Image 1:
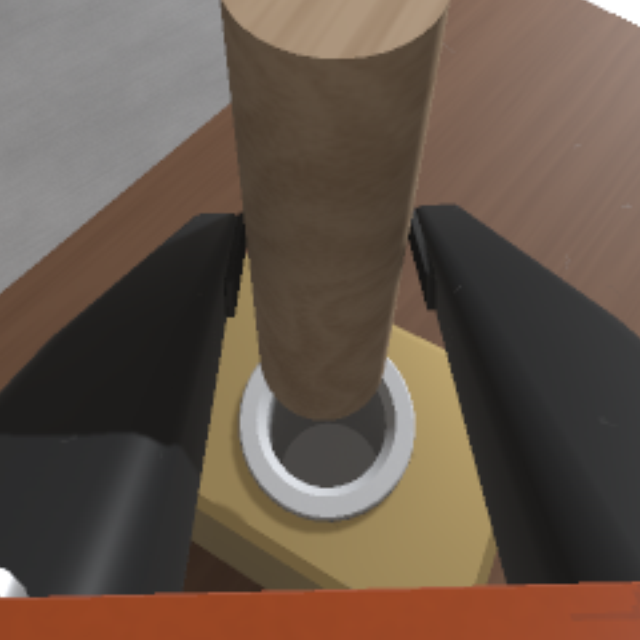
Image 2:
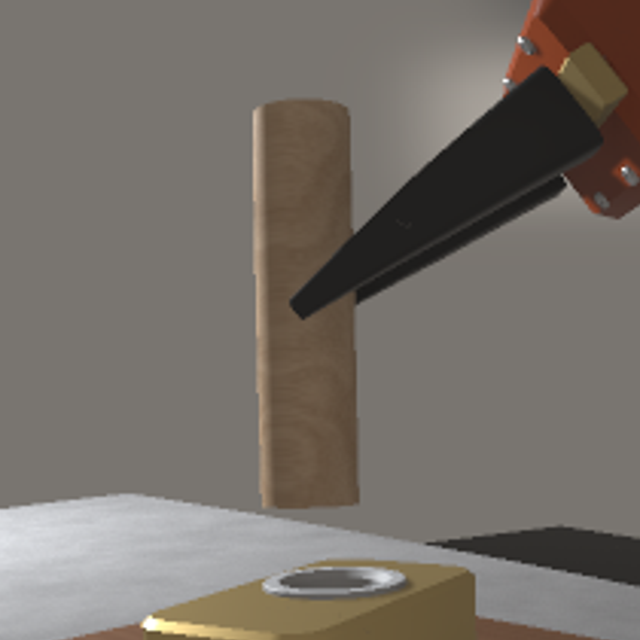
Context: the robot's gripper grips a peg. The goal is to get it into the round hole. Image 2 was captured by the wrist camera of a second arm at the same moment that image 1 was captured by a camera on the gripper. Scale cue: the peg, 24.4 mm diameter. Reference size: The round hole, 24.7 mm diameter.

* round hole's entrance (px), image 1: (326, 416)
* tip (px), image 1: (322, 352)
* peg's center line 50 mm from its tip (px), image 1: (326, 219)
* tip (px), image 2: (310, 504)
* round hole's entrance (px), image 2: (334, 578)
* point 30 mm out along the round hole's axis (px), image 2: (330, 460)
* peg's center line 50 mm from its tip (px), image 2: (305, 305)
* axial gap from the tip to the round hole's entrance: 19 mm
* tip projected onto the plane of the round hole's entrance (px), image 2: (313, 579)
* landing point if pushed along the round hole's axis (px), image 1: (325, 389)

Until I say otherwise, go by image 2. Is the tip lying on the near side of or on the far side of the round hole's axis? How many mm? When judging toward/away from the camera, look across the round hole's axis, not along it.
0 mm

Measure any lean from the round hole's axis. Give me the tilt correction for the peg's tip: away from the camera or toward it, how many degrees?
Away from the camera, 2°

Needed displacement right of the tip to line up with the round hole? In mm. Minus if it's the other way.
+5

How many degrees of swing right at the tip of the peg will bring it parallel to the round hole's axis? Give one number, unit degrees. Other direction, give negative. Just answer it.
+1
